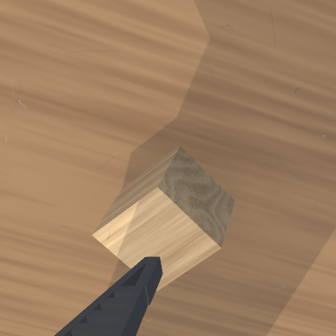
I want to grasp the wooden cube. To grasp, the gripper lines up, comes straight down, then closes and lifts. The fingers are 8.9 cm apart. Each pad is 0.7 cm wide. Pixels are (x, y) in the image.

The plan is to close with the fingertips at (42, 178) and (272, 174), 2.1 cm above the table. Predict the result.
It slips out as the fingers close.
